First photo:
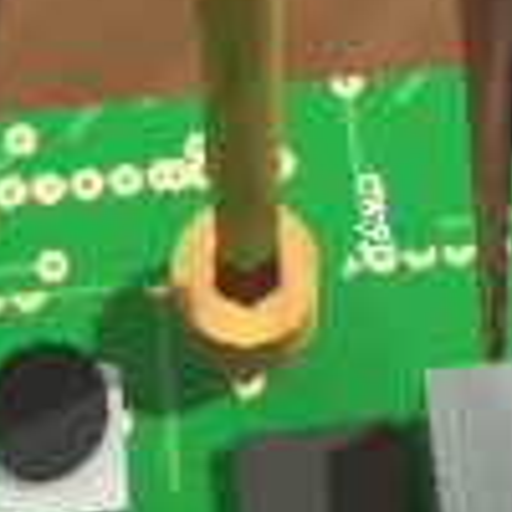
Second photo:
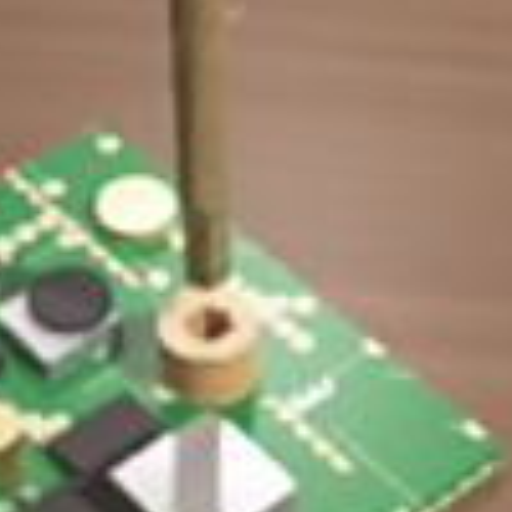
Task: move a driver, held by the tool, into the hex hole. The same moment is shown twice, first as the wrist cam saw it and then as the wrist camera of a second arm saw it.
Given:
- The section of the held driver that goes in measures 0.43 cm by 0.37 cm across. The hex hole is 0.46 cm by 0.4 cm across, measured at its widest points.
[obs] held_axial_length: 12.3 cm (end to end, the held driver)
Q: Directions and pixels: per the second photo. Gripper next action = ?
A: It's lined up and straight, so slide it straight in.
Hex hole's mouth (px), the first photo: [245, 270]
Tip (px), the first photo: [246, 237]
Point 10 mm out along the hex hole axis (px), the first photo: [243, 211]
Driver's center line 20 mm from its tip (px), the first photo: [241, 106]
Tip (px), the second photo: [206, 277]
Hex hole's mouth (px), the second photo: [207, 322]
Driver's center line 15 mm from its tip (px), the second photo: [202, 144]
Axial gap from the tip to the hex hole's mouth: 6 mm
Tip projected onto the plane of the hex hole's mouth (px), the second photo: [208, 323]
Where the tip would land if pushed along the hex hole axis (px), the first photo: [247, 270]
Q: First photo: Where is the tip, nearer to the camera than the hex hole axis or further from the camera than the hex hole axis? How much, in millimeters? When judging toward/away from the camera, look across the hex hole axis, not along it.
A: 0 mm
